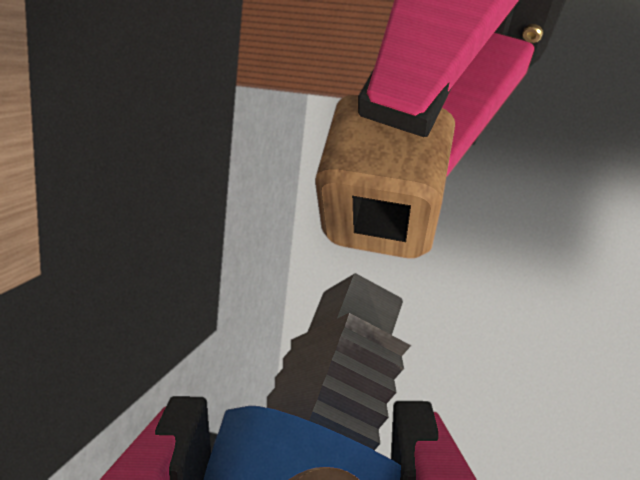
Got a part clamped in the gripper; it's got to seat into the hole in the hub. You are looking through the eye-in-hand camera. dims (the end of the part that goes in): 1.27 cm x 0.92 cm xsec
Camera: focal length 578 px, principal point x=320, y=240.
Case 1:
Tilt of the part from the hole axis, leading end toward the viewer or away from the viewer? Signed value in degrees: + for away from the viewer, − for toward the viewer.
0
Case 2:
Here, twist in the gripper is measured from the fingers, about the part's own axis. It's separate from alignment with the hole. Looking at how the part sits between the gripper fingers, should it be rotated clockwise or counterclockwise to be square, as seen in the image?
Counterclockwise
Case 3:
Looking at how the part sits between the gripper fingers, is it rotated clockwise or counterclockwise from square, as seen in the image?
Clockwise
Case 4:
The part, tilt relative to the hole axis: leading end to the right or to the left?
Right
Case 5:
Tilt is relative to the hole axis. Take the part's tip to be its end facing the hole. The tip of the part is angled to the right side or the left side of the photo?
It is angled to the right side.
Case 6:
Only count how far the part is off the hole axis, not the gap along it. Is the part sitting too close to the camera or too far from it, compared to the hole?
Too close
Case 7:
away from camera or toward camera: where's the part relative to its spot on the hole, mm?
toward camera, 4.1 mm
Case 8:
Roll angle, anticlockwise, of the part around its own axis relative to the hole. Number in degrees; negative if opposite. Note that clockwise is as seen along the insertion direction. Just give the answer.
-27
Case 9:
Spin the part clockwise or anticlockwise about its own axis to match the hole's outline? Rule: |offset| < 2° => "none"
Anticlockwise
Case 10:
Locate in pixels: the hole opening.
x=380, y=220
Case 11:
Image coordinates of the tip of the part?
x=362, y=293
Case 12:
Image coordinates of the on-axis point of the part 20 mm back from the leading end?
x=319, y=409
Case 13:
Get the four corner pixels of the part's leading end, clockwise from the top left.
x=326, y=290, x=355, y=272, x=402, y=298, x=368, y=312
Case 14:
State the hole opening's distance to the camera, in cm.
10.8 cm
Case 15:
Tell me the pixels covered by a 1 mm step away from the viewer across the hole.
2.7
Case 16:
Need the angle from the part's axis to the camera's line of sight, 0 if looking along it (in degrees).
68
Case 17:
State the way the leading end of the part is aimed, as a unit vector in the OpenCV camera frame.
[0.35, -0.83, 0.43]
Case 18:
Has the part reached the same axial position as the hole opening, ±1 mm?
No
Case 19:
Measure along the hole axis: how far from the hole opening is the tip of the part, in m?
0.0167 m
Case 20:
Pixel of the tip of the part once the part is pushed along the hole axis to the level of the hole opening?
x=381, y=208
